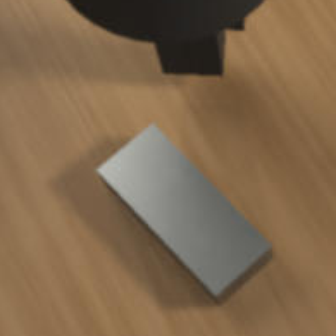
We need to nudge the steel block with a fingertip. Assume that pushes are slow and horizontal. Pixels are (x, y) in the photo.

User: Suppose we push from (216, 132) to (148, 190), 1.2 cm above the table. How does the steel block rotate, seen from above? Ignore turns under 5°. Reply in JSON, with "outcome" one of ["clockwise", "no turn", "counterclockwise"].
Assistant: {"outcome": "counterclockwise"}
